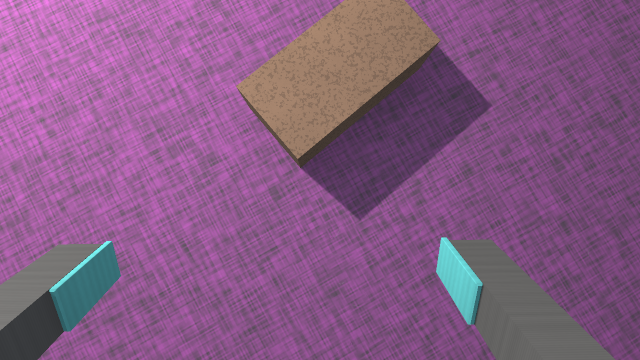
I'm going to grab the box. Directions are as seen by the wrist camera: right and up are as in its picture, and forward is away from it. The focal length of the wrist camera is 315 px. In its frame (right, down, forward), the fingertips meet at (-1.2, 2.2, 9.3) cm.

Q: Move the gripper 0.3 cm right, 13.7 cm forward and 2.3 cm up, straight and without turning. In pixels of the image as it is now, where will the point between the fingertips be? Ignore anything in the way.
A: (307, 179)

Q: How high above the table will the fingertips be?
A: 3.8 cm

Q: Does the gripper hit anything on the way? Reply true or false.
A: false
